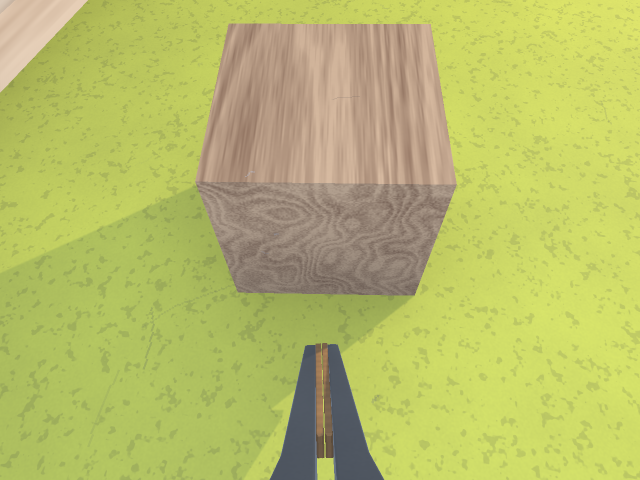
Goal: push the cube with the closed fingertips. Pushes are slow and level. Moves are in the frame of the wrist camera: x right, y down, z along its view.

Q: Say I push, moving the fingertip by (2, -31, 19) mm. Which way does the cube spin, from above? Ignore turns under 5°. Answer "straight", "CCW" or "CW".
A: straight
